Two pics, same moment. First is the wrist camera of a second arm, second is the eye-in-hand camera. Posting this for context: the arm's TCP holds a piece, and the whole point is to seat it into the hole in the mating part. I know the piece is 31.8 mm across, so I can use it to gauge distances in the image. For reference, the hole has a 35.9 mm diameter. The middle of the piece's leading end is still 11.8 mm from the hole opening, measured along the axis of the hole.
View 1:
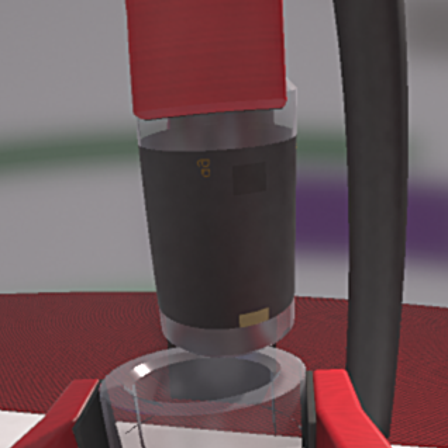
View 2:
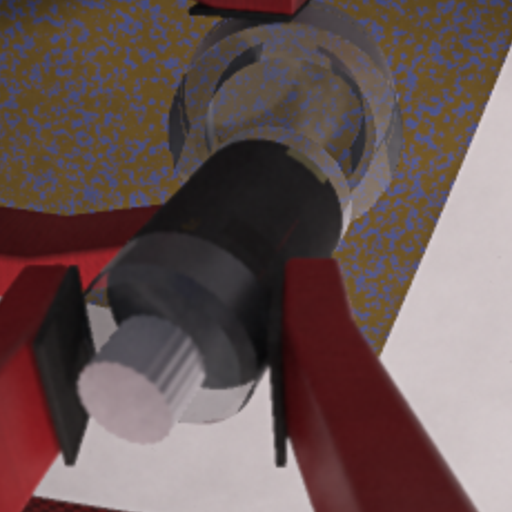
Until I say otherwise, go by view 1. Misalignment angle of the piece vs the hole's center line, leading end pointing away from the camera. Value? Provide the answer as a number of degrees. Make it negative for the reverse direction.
17

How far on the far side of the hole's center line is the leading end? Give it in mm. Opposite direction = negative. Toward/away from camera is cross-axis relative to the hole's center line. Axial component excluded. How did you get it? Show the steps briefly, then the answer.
View 1: leading end at (228, 325), hole at (201, 372)
View 2: leading end at (281, 192), hole at (284, 138)
Let g be the gap along the axis, d the offset away from view 1's camera, and s the offset to the right in view 1
s ≈ 7.5 mm
In view 1 it looks 10.7 mm out along the axis: 0.95 g + 0.32 d - 0.01 s = 10.7
In view 2 it looks 0.3 mm across the axis (right is positive): 0.98 d + 0.21 s = 0.3
Solving: g = 11.8 mm, d = -1.3 mm
=> -1.3

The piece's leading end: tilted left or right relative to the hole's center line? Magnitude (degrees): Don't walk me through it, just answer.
1° right

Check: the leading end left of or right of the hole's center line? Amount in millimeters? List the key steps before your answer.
Leading end at (228, 325), hole at (201, 372)
Gap along the axis ≈ 11.8 mm
Pushed straight in, it lands at (231, 370)
Its miss has a component of 29.9 px right
Scale that way ≈ 4.0 px/mm
Offset = 29.9 / 4.0 = 7.5 mm
=> 7.5 mm right
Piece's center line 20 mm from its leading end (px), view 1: (223, 249)
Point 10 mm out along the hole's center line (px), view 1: (198, 333)
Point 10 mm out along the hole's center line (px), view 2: (283, 156)
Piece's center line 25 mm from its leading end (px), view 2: (236, 251)
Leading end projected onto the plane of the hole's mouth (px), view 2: (283, 169)

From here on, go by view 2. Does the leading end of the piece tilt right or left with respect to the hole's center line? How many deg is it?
17° right

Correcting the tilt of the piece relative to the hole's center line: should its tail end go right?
Yes
